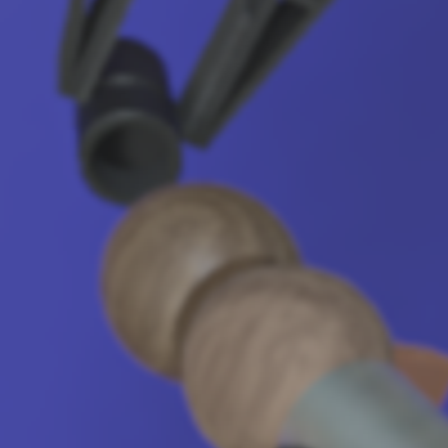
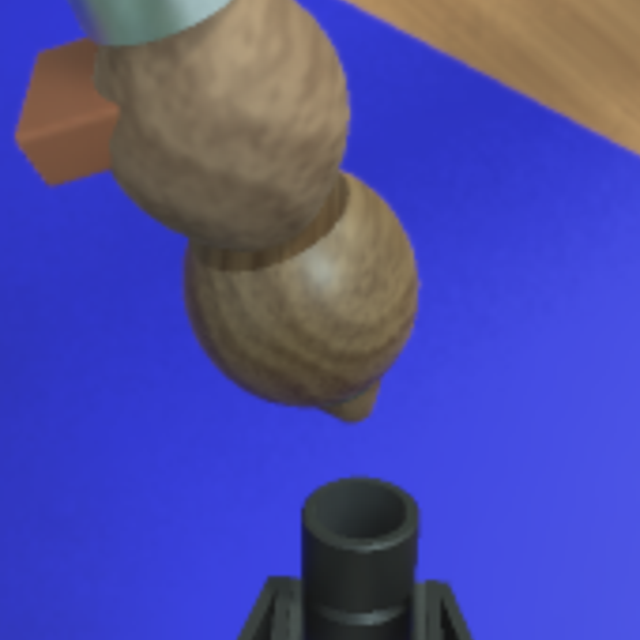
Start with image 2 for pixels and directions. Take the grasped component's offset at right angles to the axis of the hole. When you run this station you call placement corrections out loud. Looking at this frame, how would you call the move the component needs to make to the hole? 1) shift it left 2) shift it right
2
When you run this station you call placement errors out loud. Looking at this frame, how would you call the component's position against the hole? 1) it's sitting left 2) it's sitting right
1
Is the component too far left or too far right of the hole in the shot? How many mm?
Left, 0.8 mm
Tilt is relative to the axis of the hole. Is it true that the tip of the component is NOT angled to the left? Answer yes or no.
yes
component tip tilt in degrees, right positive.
19.6
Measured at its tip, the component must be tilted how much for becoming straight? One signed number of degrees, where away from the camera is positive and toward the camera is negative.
-8.8°
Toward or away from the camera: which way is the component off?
Away from the camera
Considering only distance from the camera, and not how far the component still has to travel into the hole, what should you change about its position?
Move it closer to the camera
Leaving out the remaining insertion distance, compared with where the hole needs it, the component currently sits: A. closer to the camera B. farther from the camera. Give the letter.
B
